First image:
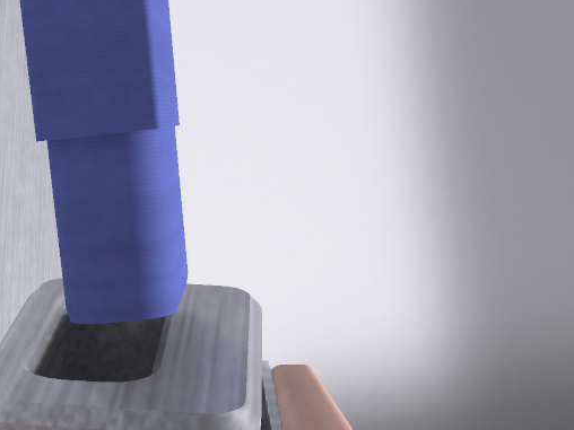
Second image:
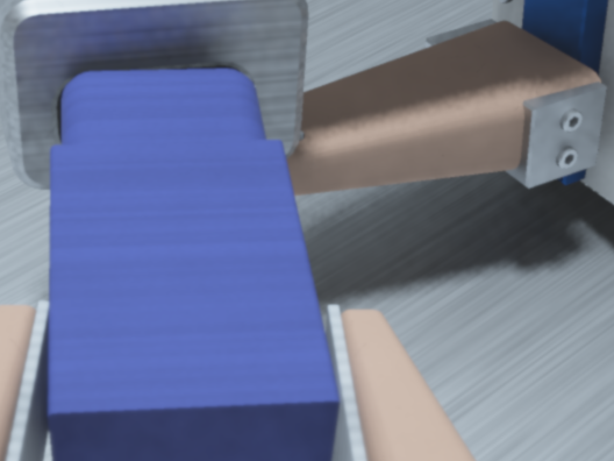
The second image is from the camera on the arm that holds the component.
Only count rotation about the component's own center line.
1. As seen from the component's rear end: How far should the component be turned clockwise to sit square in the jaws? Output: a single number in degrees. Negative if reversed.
0
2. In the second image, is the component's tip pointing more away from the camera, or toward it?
Away
